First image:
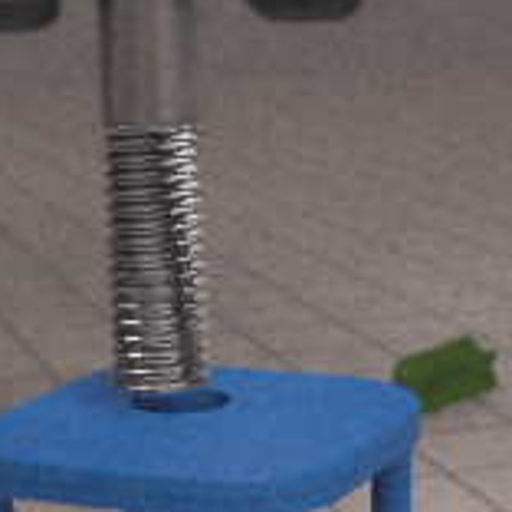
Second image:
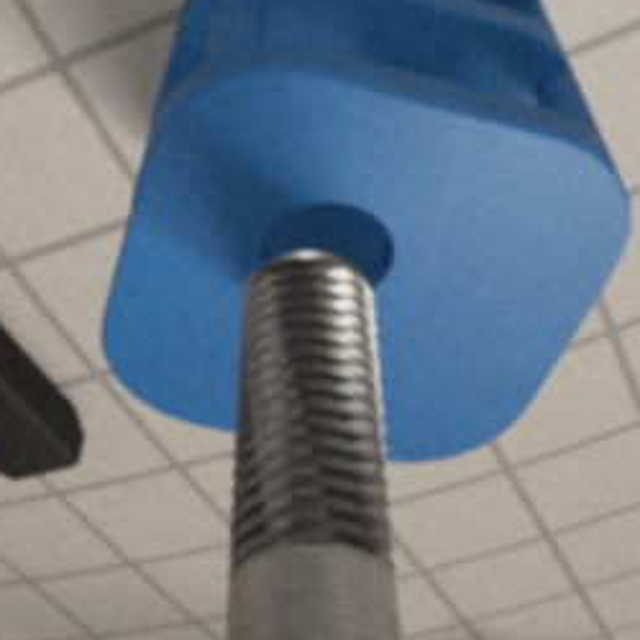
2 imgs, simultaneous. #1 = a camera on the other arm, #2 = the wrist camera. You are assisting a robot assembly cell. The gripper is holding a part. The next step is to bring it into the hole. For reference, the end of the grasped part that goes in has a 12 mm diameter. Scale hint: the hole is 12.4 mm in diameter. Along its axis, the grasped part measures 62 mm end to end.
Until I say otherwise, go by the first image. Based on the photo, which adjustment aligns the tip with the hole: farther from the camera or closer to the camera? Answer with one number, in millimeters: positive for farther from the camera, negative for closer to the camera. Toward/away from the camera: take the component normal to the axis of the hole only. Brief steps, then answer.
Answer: The first image: tip at (160, 386), hole at (180, 400)
The second image: tip at (307, 294), hole at (327, 254)
Let g be the gap along the axis, d the offset away from the first image's camera, and s the offset to the right in the first image
s ≈ -2.4 mm
In the first image it looks 1.9 mm out along the axis: 0.97 g + 0.24 d = 1.9
In the second image it looks 3.7 mm out along the axis: 0.65 g - 0.75 d - 0.13 s = 3.7
Solving: g = 2.5 mm, d = -2.3 mm
=> 2.3
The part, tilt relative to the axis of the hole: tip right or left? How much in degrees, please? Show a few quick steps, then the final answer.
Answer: Tip at (160, 386)
30 mm back along its center line: (152, 135)
If it were straight, that would be at (149, 135)
The difference has a component of 2.8 px right
At about 8.61 px/mm, that's 2.8 / 8.61 = 0.3 mm
Its rear end leans asin(0.3 / 30) = 1° that way, so its tip points left
=> Left, 1°
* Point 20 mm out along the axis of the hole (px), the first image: (173, 237)
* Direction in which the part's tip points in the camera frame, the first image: [0.03, 0.94, 0.35]
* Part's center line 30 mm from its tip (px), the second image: (311, 569)
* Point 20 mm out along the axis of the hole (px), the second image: (331, 417)
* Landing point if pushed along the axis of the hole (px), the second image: (307, 276)
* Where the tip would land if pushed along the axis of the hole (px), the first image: (161, 406)
